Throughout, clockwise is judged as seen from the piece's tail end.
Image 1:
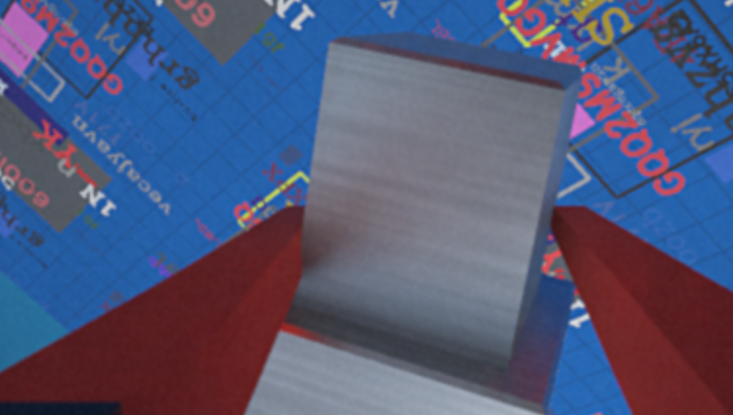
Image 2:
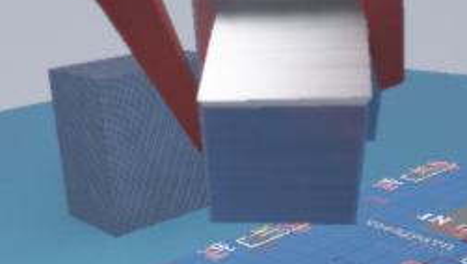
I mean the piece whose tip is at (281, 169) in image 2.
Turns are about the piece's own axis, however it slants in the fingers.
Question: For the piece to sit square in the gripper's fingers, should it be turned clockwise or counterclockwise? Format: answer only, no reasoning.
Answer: clockwise
